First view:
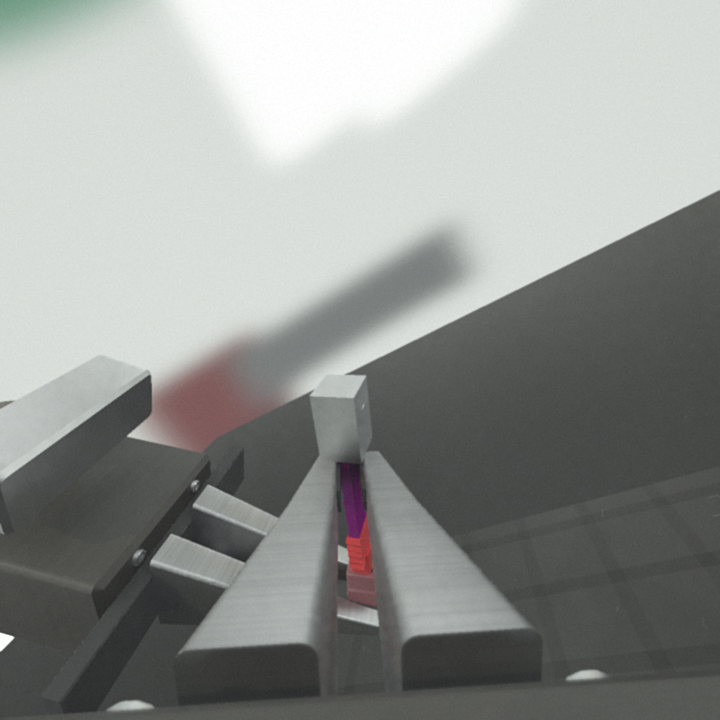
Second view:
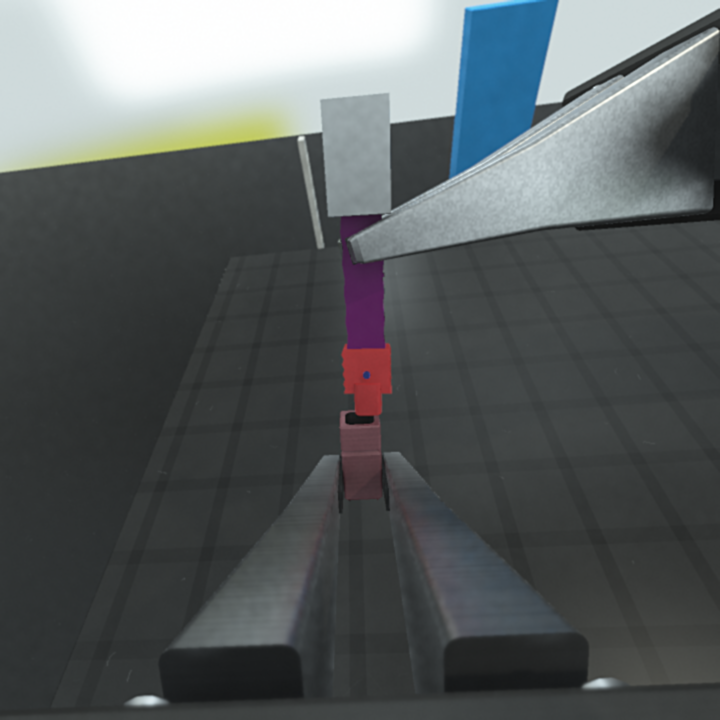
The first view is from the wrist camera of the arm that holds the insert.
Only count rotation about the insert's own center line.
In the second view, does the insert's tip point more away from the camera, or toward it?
Away

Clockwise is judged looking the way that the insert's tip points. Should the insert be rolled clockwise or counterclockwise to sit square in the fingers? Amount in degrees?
Counterclockwise, 18 deg

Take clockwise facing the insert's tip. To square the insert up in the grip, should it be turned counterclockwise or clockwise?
Clockwise
